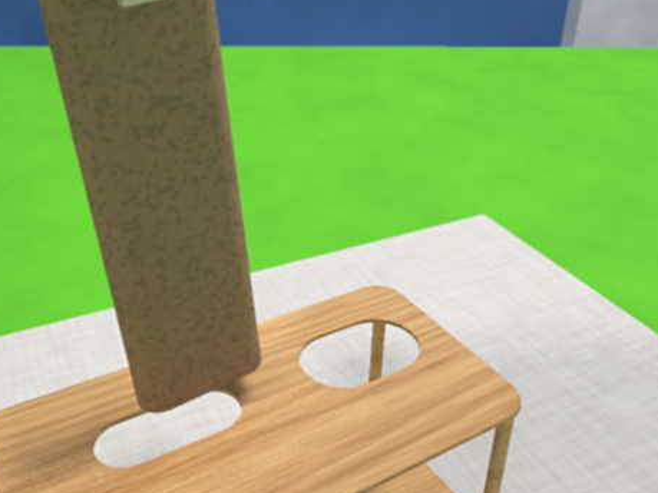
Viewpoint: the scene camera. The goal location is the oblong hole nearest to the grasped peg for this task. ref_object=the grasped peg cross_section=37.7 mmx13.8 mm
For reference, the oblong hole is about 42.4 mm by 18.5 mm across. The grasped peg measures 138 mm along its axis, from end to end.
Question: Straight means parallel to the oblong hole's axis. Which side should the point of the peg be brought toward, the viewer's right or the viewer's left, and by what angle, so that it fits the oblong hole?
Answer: The viewer's left, 5°
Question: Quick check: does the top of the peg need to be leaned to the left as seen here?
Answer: No.
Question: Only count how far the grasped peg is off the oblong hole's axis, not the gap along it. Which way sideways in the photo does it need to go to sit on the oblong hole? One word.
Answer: left
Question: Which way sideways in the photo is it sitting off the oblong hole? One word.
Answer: right
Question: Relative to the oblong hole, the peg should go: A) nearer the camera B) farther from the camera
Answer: A
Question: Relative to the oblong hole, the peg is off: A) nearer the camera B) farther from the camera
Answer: B
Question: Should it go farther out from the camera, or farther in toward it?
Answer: Farther in toward the camera, 8.8 mm.
